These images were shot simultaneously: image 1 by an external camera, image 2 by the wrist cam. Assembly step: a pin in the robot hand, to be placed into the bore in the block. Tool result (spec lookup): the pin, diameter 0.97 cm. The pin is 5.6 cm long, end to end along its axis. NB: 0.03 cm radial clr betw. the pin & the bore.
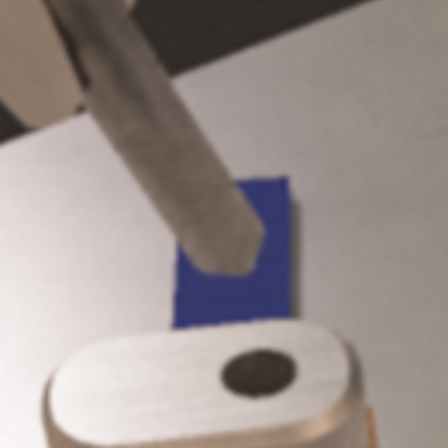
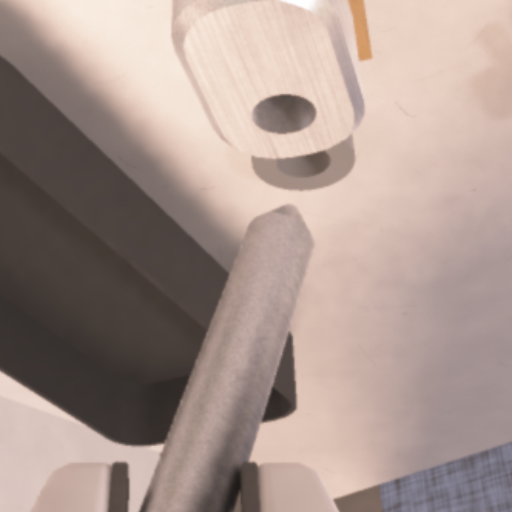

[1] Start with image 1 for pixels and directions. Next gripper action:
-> Tilt the pin's rear end 17 deg right and 14 deg farther from the camera, pivoting on its tip. Then push it straight in.
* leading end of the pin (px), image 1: (243, 267)
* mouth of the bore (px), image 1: (259, 373)
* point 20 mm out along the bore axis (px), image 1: (243, 252)
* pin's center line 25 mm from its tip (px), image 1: (164, 148)
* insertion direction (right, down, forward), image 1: [-0.05, 0.77, 0.63]
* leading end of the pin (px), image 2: (290, 210)
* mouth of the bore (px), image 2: (284, 114)
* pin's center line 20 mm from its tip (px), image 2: (254, 315)
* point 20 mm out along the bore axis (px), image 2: (291, 225)
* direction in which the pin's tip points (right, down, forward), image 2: [0.30, -0.54, 0.79]
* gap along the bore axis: 1.8 cm
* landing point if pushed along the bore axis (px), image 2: (283, 113)
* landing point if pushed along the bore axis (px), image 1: (257, 373)
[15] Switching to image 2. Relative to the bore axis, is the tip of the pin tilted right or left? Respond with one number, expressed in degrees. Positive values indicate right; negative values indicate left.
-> 16
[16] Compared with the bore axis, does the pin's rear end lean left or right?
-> left
